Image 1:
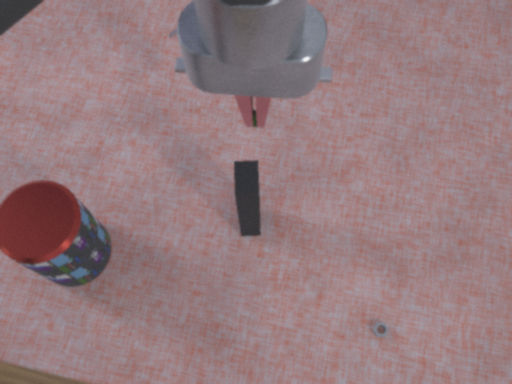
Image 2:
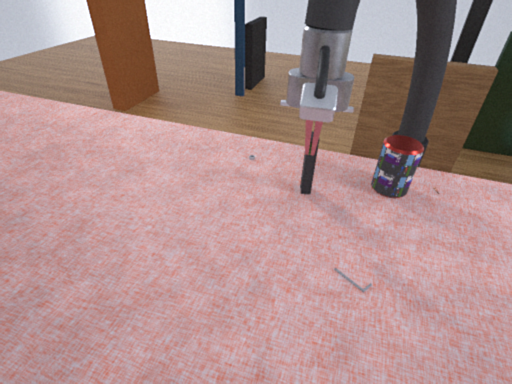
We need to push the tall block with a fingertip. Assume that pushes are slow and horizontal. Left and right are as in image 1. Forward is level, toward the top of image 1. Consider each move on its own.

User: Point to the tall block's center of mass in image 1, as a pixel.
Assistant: (248, 202)

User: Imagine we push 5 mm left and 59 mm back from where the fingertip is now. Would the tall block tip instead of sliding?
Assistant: Yes

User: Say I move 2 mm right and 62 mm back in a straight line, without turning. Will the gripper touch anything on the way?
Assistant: Yes.

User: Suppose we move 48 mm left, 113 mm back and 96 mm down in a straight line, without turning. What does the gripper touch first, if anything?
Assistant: The tall block
